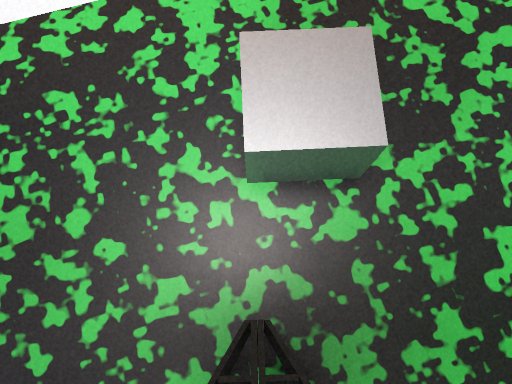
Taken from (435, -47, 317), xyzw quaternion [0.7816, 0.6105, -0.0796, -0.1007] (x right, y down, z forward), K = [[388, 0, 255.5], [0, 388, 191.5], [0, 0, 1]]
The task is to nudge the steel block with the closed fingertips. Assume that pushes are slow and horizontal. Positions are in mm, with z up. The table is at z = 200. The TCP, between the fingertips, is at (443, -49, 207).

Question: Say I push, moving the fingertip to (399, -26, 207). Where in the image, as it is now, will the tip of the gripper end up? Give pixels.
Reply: (294, 155)

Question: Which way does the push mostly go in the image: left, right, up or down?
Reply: up

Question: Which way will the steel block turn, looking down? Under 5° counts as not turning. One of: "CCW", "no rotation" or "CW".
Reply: no rotation
